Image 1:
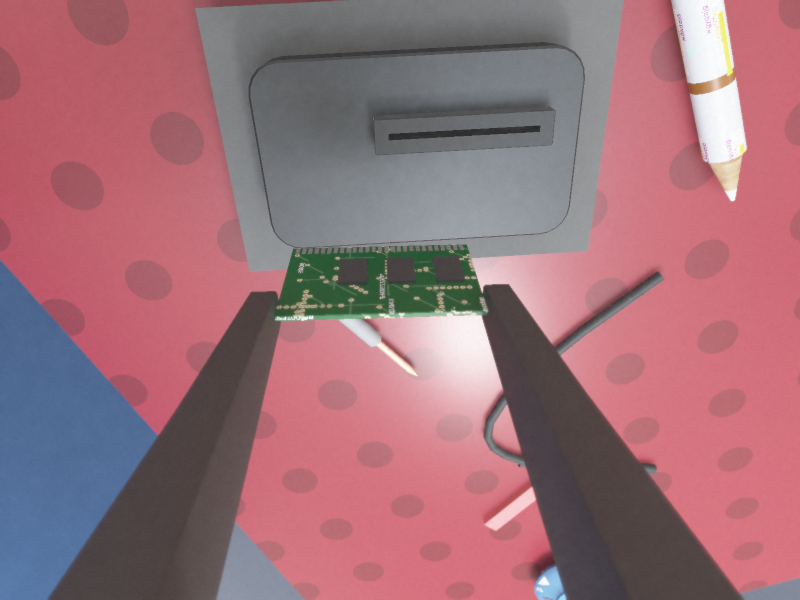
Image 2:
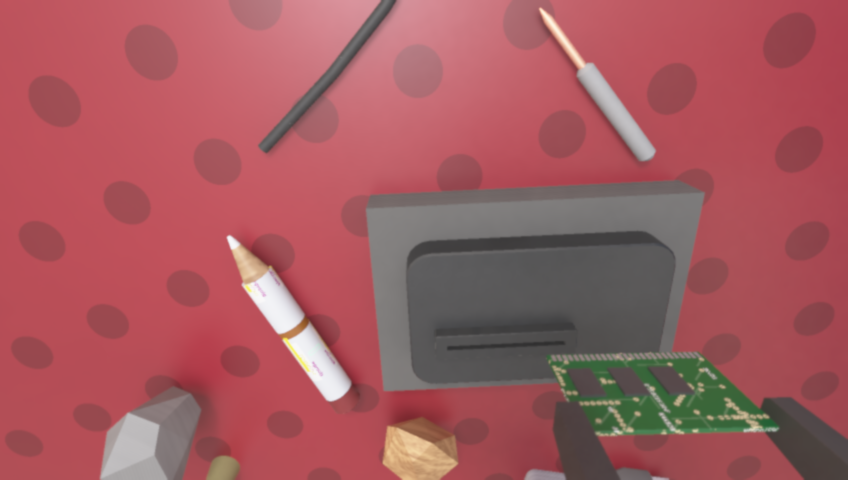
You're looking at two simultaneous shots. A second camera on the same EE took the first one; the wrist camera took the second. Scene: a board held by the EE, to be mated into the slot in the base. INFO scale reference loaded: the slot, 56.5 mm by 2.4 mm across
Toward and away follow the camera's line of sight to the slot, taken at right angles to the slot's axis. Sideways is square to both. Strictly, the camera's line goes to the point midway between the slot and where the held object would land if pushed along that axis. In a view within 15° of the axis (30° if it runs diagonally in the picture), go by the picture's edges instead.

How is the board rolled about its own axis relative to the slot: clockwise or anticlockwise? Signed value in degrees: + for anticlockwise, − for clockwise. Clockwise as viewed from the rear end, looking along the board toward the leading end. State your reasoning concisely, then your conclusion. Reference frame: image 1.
Across its leading end, its midline runs from (295, 250) to (464, 246)
Matched to the slot, that would run from (296, 253) to (464, 243)
So it's rolled about 2° clockwise
Answer: -2
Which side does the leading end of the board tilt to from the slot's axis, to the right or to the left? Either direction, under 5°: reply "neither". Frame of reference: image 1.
neither
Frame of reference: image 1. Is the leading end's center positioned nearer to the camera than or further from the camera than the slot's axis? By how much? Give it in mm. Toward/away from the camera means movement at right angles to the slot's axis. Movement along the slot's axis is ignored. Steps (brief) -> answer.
Image 1: leading end at (380, 248), slot at (464, 132)
Image 2: leading end at (622, 354), slot at (506, 345)
Let g be the gap along the axis, d the offset away from image 1's camera, and s the offset to the right in image 1
s ≈ -38.5 mm
In image 1 it looks 13.3 mm out along the axis: 0.26 g + 0.9 d + 0.34 s = 13.3
In image 2 it looks 14.4 mm out along the axis: 0.6 g - 0.8 d - 0.03 s = 14.4
Solving: g = 44.2 mm, d = 16.6 mm
Answer: further, 16.6 mm
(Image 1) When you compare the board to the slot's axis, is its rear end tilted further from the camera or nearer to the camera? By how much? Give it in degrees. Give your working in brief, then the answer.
Leading end at (380, 248)
30 mm back along its center line: (381, 298)
If it were straight, that would be at (381, 293)
The difference has a component of 4.8 px further from the camera
At about 3.22 px/mm, that's 4.8 / 3.22 = 1.5 mm
Its rear end leans asin(1.5 / 30) = 3° that way, so its leading end points nearer to the camera
Answer: further, 3°
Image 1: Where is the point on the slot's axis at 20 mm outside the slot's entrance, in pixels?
(473, 146)
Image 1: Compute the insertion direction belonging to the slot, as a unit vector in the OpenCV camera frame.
[-0.05, -0.49, 0.87]
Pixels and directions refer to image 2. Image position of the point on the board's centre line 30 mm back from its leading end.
(666, 411)
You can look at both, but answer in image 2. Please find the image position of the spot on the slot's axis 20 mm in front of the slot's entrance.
(514, 372)
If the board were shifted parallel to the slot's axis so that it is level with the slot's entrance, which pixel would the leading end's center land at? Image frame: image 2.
(581, 296)
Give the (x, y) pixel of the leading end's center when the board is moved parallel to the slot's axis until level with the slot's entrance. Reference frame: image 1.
(378, 202)
